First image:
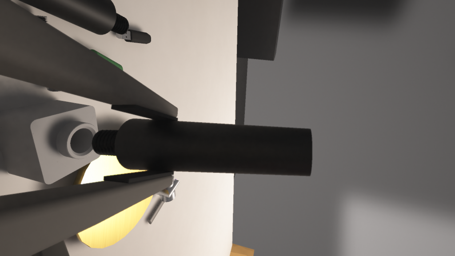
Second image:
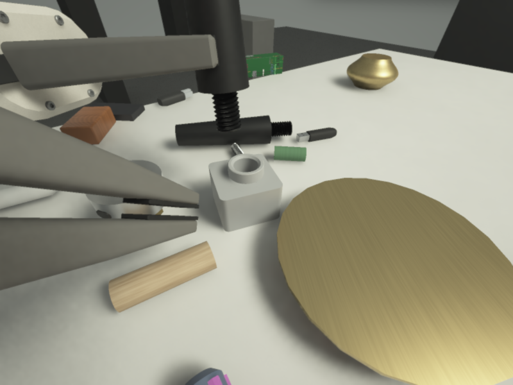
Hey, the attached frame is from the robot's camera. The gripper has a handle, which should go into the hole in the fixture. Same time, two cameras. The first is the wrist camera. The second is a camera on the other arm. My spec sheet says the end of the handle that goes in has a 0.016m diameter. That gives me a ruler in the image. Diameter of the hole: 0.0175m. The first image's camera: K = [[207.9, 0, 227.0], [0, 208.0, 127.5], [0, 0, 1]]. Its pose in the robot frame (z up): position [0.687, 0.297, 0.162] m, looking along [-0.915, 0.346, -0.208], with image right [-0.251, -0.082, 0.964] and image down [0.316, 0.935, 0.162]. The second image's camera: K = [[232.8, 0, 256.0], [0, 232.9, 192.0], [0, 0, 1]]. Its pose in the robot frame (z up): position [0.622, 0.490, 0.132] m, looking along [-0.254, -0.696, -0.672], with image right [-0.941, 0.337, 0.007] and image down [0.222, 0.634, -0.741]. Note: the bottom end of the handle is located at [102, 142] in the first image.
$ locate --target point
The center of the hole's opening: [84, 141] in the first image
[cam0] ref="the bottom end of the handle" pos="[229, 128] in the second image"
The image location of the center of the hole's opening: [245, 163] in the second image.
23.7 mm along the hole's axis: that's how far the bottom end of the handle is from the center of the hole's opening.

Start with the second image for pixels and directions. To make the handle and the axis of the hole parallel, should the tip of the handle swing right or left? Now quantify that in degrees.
Left, 4°
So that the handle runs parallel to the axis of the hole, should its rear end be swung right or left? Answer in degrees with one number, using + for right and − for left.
4
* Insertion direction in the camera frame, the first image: [-0.96, -0.16, 0.21]
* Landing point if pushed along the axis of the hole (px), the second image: [231, 159]
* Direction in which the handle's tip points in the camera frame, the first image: [-0.96, -0.02, 0.28]
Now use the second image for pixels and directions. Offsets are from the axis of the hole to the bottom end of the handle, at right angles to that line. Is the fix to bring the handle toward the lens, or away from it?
Toward the lens, 4.7 mm.
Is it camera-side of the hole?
No.
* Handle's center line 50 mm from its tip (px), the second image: [216, 33]
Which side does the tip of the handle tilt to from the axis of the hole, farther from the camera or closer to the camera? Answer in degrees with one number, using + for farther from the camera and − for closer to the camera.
-9
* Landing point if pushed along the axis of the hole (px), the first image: [71, 135]
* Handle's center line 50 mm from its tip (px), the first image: [174, 145]
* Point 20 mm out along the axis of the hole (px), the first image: [109, 146]
